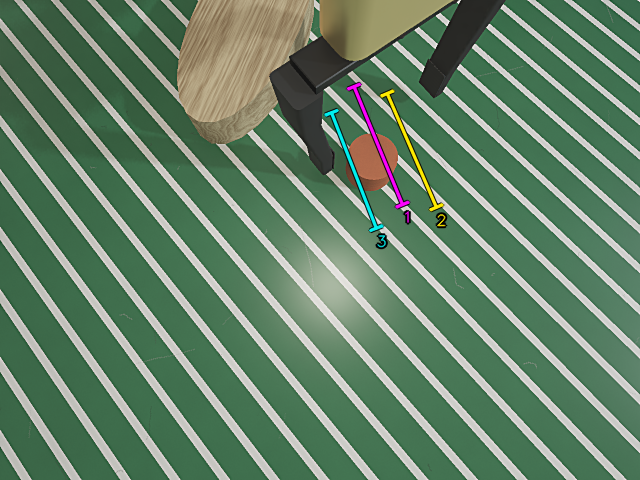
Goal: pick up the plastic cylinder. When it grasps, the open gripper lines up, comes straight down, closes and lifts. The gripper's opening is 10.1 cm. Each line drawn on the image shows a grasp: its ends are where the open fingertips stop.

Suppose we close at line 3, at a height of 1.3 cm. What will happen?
It's held firmly, and lifts cleanly.
